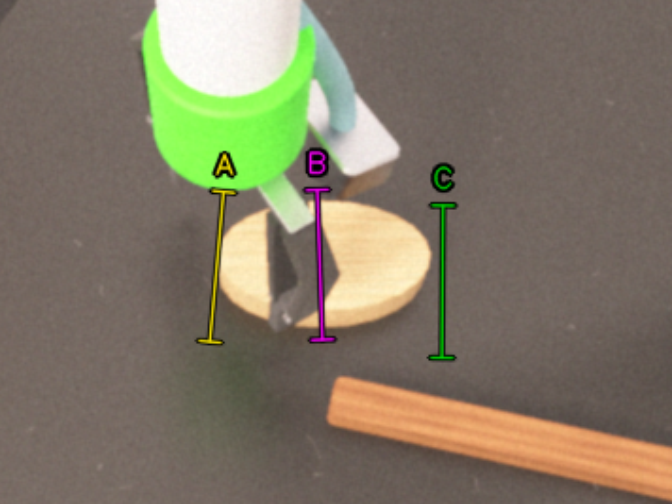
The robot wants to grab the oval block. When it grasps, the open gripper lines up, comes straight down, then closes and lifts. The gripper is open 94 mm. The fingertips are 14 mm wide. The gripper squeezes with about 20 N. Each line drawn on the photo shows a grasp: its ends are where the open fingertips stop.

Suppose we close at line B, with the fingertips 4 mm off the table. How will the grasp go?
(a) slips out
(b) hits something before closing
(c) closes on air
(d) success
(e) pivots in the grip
d
